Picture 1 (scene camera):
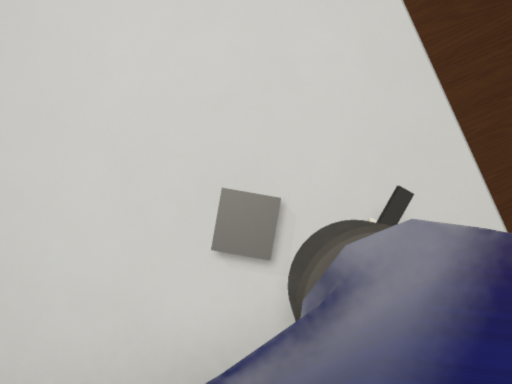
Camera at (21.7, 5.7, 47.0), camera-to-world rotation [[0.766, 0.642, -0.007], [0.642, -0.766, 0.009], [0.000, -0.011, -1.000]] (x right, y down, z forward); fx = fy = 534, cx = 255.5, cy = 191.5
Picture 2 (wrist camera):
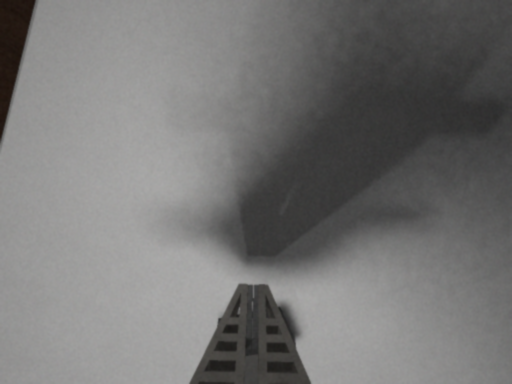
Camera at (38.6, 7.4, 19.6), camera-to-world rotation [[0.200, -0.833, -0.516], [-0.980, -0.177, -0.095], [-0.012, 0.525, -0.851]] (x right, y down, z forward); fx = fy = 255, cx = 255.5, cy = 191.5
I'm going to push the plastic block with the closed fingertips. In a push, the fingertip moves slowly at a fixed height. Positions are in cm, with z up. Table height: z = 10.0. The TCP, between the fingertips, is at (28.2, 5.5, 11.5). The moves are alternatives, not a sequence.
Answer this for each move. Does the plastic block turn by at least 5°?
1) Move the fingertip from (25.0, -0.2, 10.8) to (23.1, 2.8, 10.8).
No
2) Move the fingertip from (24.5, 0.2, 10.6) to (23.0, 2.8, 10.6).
No
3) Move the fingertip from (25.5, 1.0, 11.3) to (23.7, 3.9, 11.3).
Yes
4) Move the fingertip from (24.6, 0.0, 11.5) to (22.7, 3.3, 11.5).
No
